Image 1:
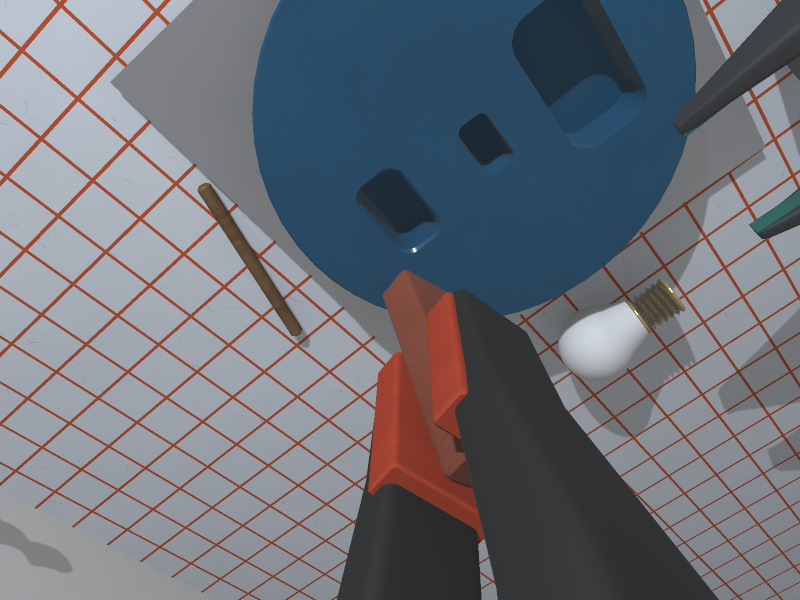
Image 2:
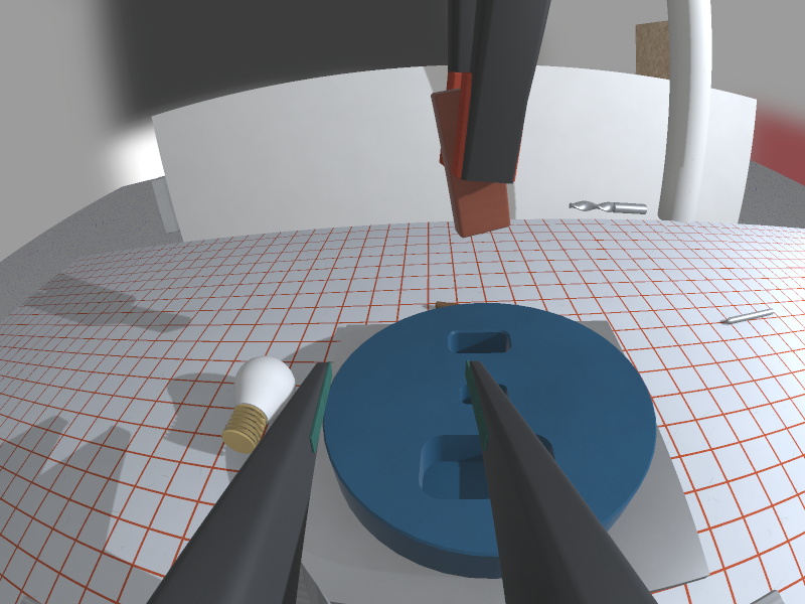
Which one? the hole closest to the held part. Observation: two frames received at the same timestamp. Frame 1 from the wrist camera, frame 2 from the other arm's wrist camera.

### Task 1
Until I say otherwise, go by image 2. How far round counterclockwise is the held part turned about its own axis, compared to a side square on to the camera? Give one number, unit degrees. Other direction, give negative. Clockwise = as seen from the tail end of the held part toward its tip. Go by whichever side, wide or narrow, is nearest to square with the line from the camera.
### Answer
16.9
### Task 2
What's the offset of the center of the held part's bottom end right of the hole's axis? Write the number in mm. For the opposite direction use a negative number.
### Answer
0
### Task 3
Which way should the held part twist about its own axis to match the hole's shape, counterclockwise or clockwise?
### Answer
Clockwise
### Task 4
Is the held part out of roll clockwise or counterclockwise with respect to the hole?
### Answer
Counterclockwise
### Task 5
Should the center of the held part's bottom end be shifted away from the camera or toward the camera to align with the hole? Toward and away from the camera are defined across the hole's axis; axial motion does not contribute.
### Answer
Away
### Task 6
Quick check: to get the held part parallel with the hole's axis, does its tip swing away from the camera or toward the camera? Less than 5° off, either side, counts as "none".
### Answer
none
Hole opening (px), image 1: (399, 212)
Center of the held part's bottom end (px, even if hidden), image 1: (425, 299)
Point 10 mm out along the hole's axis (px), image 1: (402, 224)
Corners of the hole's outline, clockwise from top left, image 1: (353, 197), (392, 165), (444, 227), (406, 255)
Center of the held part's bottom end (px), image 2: (482, 228)
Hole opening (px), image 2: (479, 340)
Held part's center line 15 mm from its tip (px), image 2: (478, 194)
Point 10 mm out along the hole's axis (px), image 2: (480, 324)
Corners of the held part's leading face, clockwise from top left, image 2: (456, 230), (501, 219), (509, 226), (462, 238)
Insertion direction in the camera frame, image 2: [0.08, 0.85, 0.52]
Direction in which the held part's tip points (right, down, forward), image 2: [0.21, 0.82, 0.54]
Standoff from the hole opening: 58 mm
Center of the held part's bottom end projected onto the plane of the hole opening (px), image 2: (479, 342)
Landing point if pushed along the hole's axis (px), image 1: (402, 210)
